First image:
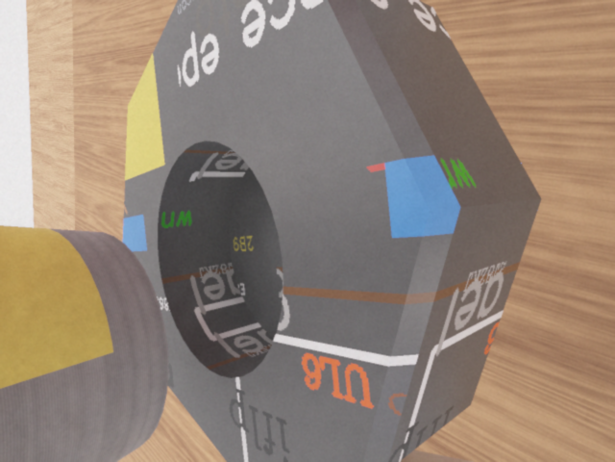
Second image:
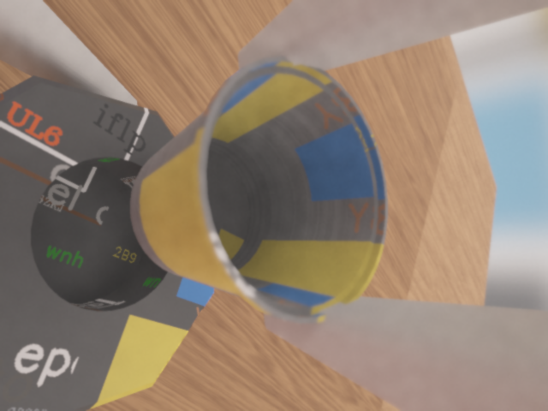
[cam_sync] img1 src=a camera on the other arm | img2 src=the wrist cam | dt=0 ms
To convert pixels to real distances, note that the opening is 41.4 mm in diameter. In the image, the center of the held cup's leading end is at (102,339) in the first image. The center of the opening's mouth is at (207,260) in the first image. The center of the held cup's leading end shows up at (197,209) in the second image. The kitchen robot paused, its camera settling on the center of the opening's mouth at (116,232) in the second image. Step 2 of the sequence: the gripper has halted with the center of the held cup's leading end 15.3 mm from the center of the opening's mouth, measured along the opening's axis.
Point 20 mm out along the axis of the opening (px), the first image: (85,278)
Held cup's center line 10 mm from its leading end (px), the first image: (39,356)
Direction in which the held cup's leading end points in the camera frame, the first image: [0.59, -0.05, 0.80]
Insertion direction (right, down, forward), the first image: [0.73, -0.09, 0.68]
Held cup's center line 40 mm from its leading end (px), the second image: (297,190)
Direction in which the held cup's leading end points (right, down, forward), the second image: [-0.66, 0.10, 0.75]
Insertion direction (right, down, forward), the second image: [-0.78, 0.05, 0.62]
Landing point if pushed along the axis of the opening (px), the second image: (164,211)
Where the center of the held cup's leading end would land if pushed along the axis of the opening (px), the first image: (184,319)
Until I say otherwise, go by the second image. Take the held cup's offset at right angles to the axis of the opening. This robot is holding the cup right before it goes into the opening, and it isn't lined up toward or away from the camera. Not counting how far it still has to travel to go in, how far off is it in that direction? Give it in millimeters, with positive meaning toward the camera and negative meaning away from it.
-15.6 mm
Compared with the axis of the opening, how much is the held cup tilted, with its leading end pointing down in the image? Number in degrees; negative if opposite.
+3.1
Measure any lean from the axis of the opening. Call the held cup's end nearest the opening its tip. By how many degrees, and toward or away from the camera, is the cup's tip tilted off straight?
10.3 degrees, away from the camera.
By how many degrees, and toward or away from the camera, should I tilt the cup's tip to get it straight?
10.3 degrees, toward the camera.
